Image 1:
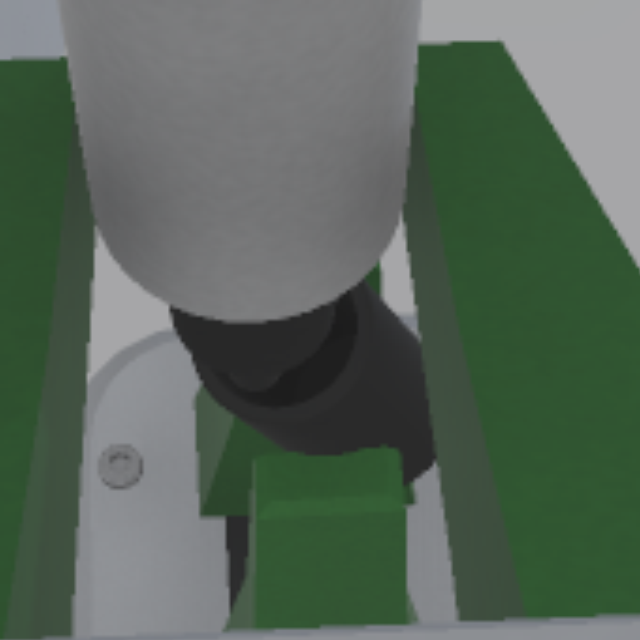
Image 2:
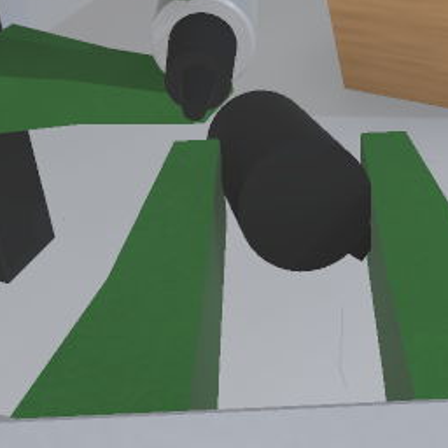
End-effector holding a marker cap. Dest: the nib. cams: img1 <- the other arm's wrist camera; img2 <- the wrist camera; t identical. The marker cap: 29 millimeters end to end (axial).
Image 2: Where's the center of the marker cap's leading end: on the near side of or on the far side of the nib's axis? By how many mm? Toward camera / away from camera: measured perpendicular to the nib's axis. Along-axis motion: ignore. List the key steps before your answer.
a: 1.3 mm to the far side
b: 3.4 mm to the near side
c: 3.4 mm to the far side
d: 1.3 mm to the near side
Image 2: leading end at (259, 143), nib at (194, 110)
Image 1: leading end at (279, 329), nib at (255, 367)
Let g be the gap along the axis, d the offset away from image 2's camera, and s the offset to the right in image 2
s ≈ 9.4 mm
In image 2 it looks 3.0 mm out along the axis: 0.49 g + 0.87 d - 0.06 s = 3.0
In image 1 it looks 1.9 mm across the axis (right is positive): -0.99 d - 0.16 s = 1.9
Solving: g = 13.4 mm, d = -3.4 mm
Final answer: b
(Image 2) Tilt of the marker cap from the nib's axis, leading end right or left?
left
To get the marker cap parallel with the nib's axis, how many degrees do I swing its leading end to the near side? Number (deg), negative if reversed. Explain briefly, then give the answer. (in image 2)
Leading end at (259, 143)
20 mm back along its center line: (289, 183)
If it were straight, that would be at (258, 232)
The difference has a component of 44.7 px to the near side
At about 7.19 px/mm, that's 44.7 / 7.19 = 6.2 mm
Its rear end leans asin(6.2 / 20) = 18° that way, so its leading end points to the far side
Final answer: +18
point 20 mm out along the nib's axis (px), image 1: (259, 486)
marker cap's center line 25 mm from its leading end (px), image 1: (362, 401)
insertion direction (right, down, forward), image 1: [-0.01, -0.52, -0.85]
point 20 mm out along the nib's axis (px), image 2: (184, 186)
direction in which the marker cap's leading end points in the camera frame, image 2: [-0.21, -0.28, 0.94]
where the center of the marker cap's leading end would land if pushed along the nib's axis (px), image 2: (260, 95)
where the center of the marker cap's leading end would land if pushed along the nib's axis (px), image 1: (278, 237)
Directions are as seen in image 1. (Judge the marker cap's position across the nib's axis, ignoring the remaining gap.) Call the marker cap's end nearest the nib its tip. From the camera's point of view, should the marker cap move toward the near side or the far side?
Toward the near side.
